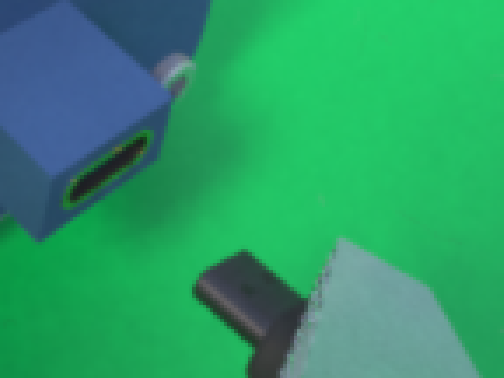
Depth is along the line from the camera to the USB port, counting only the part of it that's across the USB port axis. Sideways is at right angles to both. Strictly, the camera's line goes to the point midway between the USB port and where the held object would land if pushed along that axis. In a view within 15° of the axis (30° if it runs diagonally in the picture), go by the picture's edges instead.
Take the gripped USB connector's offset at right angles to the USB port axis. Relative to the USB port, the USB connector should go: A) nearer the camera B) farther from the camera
B

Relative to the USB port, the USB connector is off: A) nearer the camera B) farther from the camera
A

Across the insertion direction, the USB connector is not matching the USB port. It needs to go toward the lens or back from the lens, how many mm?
Back from the lens, 1.2 mm.

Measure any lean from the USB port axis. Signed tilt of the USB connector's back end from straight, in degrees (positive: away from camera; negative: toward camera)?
+4°
